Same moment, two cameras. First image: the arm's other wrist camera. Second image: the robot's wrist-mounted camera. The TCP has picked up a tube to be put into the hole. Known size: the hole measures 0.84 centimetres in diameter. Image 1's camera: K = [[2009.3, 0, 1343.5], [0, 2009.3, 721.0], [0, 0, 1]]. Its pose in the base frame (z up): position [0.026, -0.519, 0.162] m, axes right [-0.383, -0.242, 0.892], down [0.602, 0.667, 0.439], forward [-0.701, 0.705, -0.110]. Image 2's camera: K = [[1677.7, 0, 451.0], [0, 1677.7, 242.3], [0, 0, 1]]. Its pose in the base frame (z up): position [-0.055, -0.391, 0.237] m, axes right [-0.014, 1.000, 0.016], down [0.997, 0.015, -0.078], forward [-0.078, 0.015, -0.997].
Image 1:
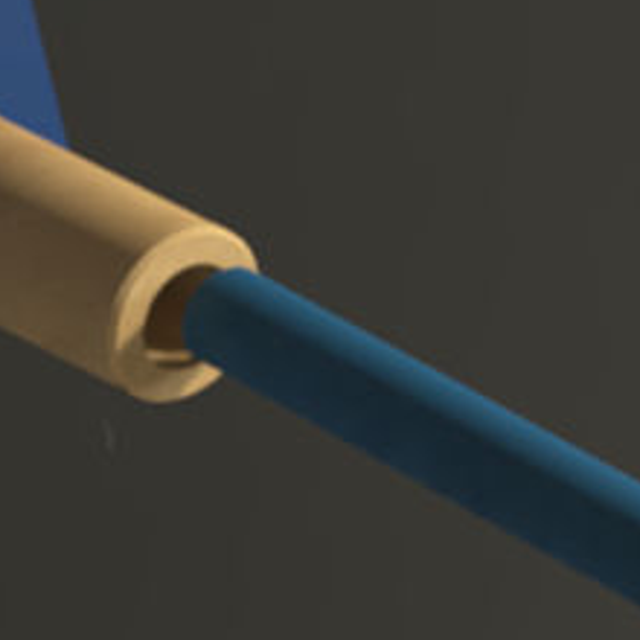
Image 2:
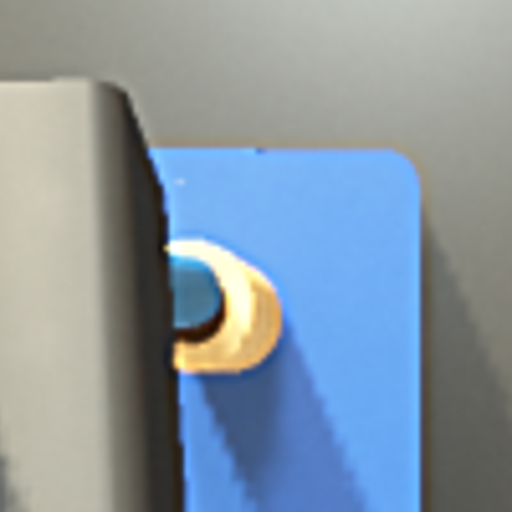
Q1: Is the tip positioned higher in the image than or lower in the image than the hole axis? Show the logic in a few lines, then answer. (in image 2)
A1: Tip at [187, 290], hole at [189, 306]
Gap along the axis ≈ 1.5 mm
Pushed straight in, it lands at [189, 291]
Its miss has a component of 15.3 px toward the top of the picture
Scale that way ≈ 9.44 px/mm
Offset = 15.3 / 9.44 = 1.6 mm
Answer: Higher
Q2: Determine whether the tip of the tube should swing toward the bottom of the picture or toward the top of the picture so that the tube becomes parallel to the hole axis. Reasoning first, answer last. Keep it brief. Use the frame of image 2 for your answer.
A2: Tip at [187, 290]
10 mm back along its center line: [172, 290]
If it were straight, that would be at [172, 285]
The difference has a component of 4.7 px toward the bottom of the picture
At about 10.08 px/mm, that's 4.7 / 10.08 = 0.5 mm
Its tail end leans asin(0.5 / 10) = 3° that way, so its tip points toward the top of the picture
Answer: Down
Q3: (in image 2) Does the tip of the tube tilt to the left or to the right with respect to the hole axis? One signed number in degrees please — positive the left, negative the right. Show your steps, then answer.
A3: Tip at [187, 290]
10 mm back along its center line: [172, 290]
If it were straight, that would be at [172, 285]
The difference has a component of 0.1 px to the right
At about 10.11 px/mm, that's 0.1 / 10.11 = 0.0 mm
Its tail end leans asin(0.0 / 10) = 0° that way
Answer: 0
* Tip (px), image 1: [225, 314]
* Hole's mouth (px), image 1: [190, 317]
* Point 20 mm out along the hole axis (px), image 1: [423, 434]
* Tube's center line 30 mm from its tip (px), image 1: [562, 501]
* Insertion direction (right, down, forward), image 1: [-0.89, -0.44, 0.11]
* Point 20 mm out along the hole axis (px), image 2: [159, 297]
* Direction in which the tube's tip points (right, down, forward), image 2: [-0.02, 0.03, 1.00]
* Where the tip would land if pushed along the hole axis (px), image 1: [207, 306]
